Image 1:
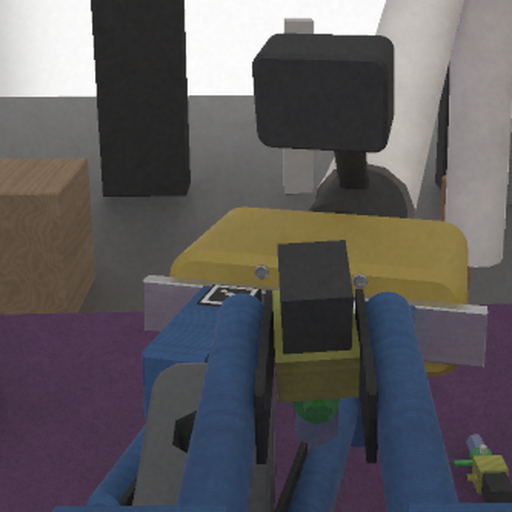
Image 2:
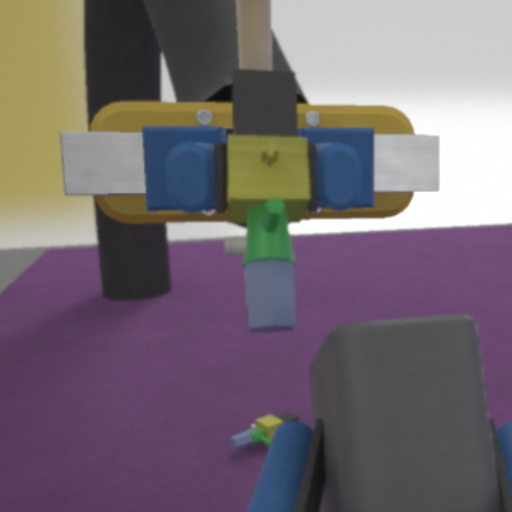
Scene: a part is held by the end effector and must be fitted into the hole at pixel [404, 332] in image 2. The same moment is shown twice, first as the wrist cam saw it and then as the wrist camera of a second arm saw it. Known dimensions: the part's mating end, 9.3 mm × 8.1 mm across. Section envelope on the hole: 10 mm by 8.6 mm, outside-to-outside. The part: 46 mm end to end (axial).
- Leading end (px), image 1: [316, 426]
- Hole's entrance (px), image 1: [196, 432]
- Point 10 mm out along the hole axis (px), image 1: [191, 405]
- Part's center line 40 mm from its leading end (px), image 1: [314, 294]
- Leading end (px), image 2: [271, 329]
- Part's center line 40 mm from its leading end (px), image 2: [263, 115]
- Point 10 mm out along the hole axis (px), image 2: [398, 277]
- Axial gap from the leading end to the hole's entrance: 2.4 mm
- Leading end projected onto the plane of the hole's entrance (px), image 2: [272, 342]
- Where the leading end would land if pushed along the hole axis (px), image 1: [315, 432]

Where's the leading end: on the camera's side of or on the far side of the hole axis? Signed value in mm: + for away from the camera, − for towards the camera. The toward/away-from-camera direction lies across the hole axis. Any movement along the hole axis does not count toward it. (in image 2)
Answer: -2.7

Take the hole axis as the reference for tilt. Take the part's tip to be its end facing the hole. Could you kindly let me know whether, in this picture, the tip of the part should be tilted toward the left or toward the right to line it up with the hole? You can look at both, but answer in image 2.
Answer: The tip should be tilted toward the right.

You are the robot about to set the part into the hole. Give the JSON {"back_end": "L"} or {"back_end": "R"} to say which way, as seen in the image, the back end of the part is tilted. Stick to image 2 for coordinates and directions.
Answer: {"back_end": "R"}

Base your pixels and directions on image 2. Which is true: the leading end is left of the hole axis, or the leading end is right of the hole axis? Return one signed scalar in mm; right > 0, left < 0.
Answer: -23.2

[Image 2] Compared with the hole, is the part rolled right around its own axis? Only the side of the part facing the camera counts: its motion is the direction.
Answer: Yes

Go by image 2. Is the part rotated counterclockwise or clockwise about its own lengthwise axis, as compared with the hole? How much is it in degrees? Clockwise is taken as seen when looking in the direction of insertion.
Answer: Counterclockwise, 4°

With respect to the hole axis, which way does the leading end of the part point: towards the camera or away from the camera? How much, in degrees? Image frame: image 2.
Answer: Away, 1°
